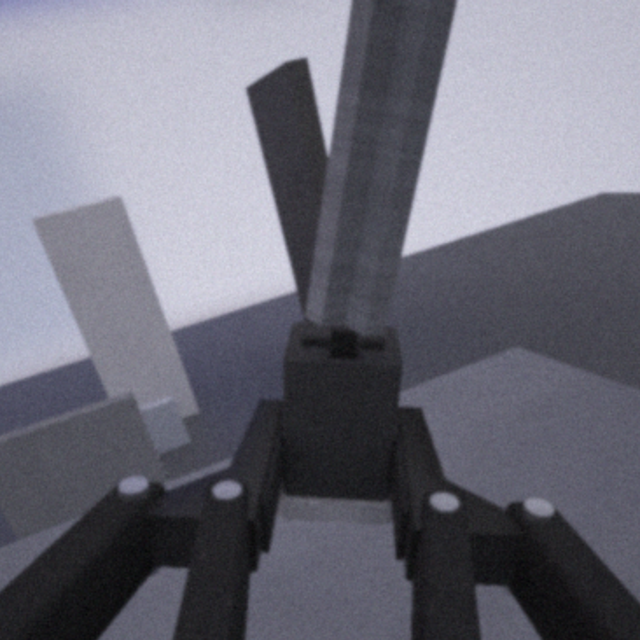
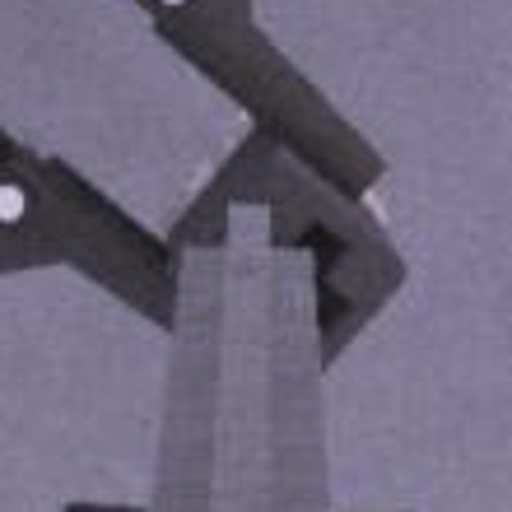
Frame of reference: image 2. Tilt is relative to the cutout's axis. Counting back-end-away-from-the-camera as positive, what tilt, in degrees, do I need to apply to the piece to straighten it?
-4 degrees
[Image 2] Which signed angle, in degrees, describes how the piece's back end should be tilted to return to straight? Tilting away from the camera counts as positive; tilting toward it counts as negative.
-4°
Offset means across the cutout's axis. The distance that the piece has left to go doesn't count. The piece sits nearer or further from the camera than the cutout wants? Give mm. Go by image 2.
Nearer, 6 mm.
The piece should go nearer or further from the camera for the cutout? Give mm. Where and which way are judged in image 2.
Further, 6 mm.
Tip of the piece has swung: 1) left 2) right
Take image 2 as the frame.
2
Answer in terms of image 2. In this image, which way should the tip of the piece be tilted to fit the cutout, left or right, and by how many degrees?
Left, 6 degrees
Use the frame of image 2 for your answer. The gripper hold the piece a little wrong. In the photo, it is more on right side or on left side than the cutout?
Left side
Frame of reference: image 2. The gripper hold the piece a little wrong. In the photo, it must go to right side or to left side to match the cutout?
Right side
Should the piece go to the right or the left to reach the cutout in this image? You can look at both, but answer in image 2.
The right
